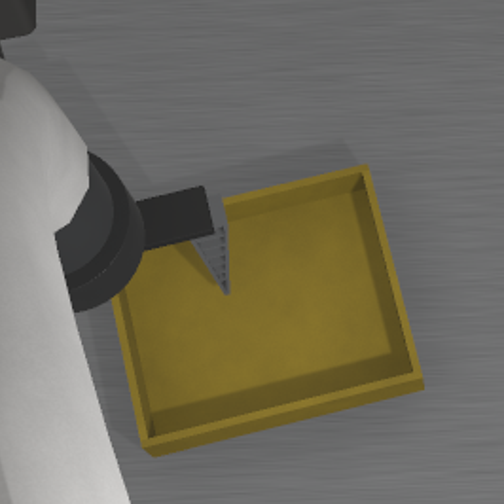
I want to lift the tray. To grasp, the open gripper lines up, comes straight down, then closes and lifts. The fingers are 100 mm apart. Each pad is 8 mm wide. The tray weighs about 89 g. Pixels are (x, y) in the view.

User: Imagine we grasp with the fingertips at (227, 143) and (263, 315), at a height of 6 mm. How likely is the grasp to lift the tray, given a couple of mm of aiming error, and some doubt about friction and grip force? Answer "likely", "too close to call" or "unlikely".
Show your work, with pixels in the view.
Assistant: Way in: clear.
The fingers overlap it by 20 mm from their tips.
Width at the pads: 4 mm
Once gripped, the pads press on it head-on.
Weight: about 89 g
Center of mass: (262, 312), 58 mm horizontally from the middle of where it's gripped
The pads can hold that.
Answer: likely
